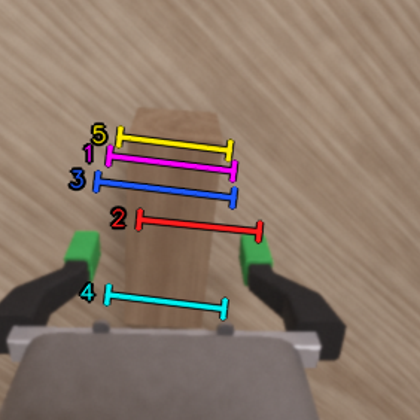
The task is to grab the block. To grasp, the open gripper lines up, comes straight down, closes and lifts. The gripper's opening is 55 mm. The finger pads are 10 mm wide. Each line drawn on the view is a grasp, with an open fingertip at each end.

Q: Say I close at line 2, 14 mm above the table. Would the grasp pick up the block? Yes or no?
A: No
